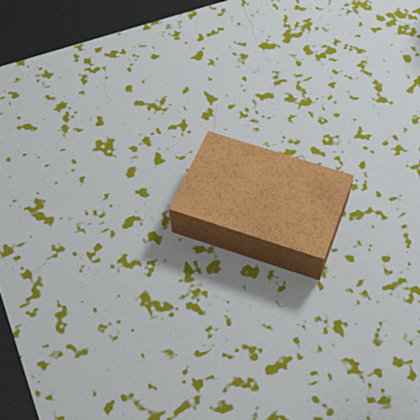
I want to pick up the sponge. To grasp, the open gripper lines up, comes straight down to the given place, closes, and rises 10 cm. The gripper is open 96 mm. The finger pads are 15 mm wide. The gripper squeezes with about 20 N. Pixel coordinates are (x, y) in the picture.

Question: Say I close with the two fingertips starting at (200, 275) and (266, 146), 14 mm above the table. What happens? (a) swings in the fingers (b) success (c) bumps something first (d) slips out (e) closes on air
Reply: b
